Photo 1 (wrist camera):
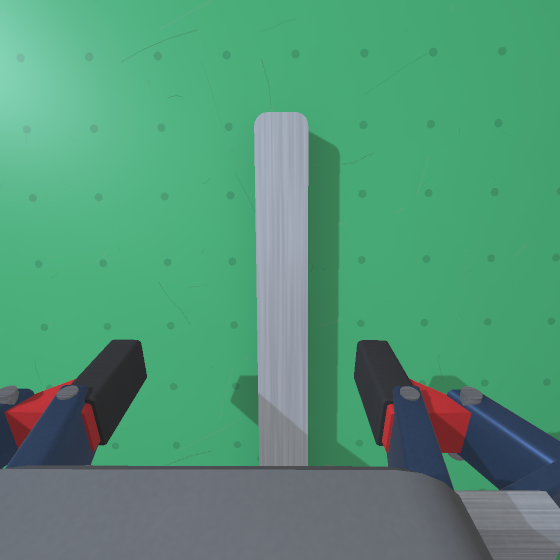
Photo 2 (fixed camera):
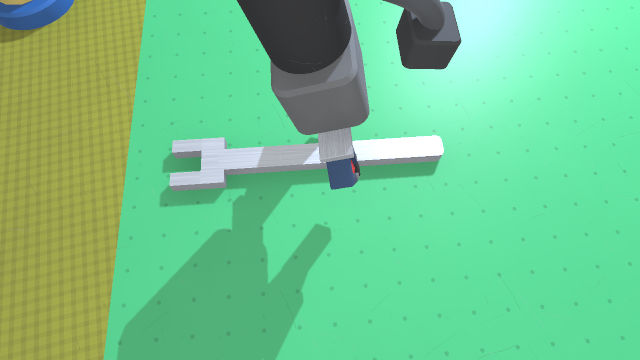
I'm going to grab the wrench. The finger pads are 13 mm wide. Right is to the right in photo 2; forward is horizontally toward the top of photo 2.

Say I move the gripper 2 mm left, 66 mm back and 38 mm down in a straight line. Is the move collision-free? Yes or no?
No
